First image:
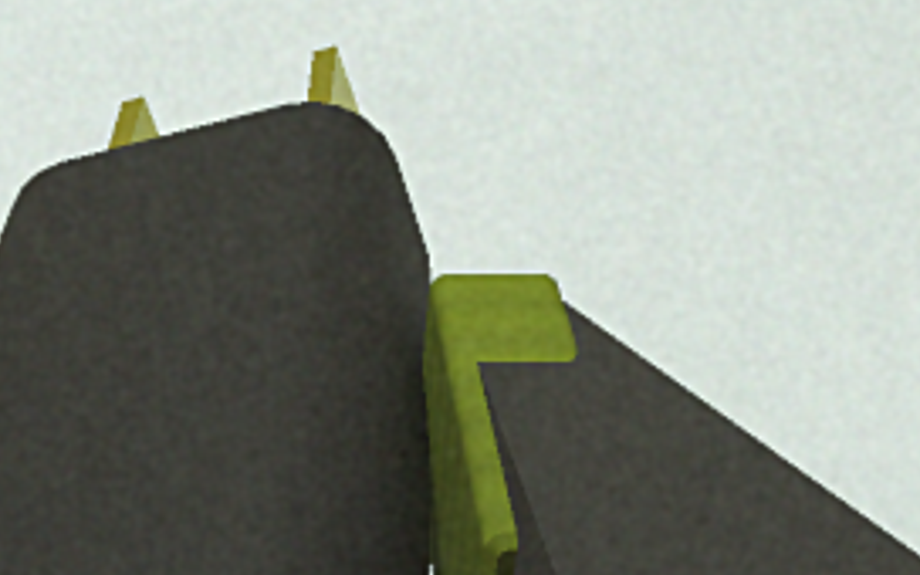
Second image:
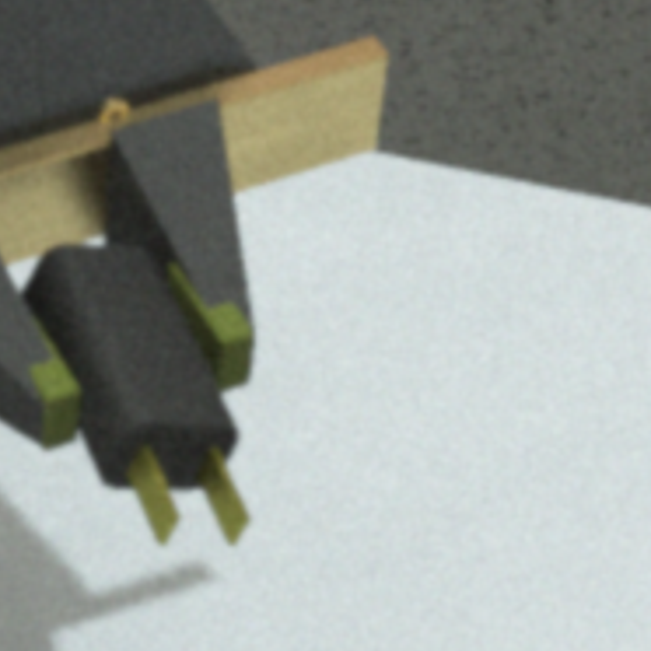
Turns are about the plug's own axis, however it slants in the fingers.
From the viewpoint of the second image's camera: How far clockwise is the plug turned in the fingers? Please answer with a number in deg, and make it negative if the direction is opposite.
20
